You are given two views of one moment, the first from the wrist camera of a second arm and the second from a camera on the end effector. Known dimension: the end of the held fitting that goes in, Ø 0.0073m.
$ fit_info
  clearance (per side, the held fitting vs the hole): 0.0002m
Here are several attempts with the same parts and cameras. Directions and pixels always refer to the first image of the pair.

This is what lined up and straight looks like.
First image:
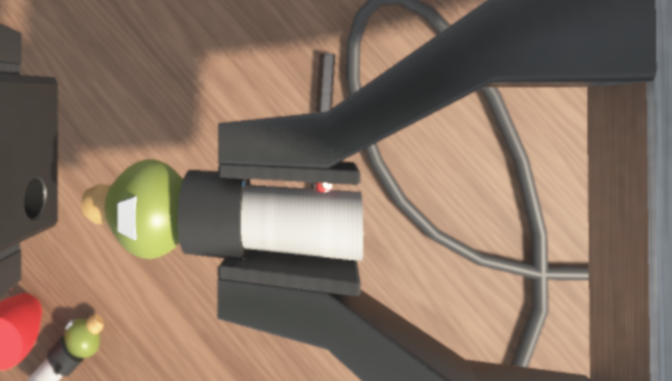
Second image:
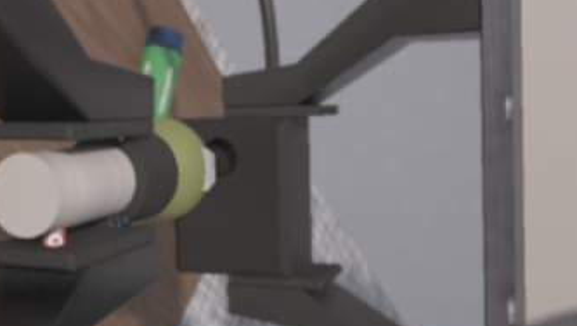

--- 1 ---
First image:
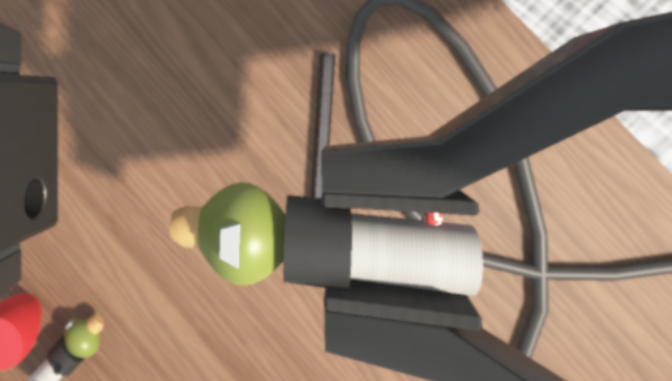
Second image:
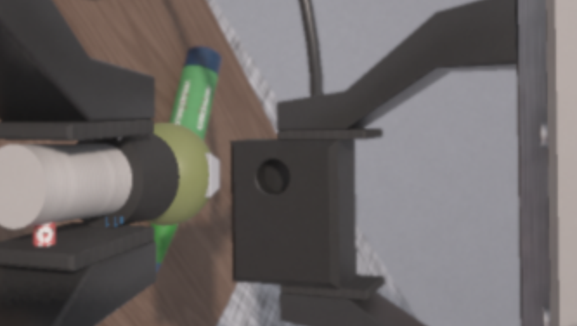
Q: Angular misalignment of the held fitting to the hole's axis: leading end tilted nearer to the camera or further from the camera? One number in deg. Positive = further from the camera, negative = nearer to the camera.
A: -3
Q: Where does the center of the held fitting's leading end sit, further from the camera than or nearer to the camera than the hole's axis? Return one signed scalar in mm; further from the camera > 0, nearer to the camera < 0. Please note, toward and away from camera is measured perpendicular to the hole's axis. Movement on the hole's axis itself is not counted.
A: 4
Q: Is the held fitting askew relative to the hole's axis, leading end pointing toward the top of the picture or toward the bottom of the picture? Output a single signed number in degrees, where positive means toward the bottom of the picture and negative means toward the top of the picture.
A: -1
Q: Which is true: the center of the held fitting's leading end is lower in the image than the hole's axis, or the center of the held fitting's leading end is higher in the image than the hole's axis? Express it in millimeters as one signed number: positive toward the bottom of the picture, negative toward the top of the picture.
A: 3
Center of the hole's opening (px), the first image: x=35, y=198
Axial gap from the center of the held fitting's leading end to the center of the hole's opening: 27 mm

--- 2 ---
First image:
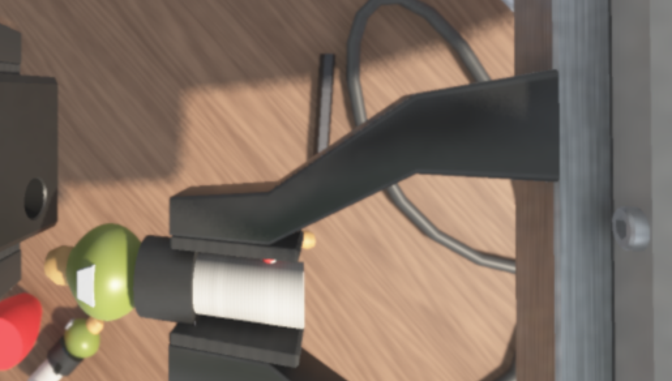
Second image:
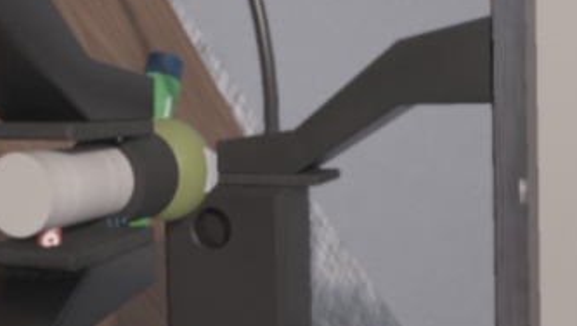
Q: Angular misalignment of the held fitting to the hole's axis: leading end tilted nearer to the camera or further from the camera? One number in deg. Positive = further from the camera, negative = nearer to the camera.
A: -2
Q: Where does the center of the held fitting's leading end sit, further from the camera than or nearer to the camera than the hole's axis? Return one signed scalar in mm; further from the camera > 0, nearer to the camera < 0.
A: 5
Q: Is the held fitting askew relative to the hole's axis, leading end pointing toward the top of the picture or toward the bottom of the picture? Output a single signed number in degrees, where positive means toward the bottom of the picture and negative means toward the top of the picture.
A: 0
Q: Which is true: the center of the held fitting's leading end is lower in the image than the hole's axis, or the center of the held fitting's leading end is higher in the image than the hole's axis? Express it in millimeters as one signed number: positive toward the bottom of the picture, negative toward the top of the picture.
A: 12
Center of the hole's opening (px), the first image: x=35, y=198
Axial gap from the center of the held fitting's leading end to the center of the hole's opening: 3 mm
